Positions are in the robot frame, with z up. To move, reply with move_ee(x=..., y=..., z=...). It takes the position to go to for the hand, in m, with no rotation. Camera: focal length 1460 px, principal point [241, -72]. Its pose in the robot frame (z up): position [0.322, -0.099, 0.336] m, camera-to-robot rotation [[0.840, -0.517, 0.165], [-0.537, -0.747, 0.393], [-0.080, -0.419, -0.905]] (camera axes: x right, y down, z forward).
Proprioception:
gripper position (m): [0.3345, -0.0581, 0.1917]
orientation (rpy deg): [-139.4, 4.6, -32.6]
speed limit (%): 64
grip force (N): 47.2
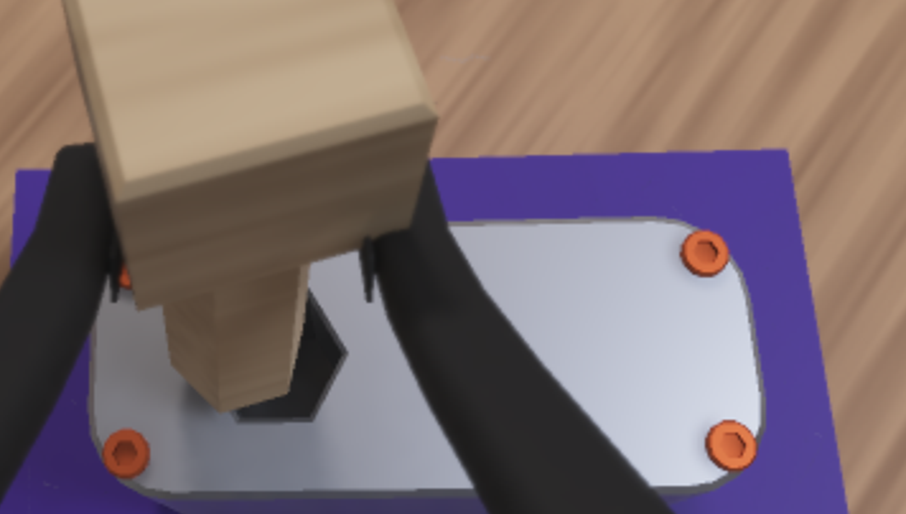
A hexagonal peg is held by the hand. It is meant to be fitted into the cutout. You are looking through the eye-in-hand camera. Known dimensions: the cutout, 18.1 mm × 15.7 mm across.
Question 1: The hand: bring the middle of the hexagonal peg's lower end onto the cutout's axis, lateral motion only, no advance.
move_ee(x=0.3379, y=-0.0610, z=0.1917)

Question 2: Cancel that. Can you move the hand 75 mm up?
move_ee(x=0.3345, y=-0.0581, z=0.2667)
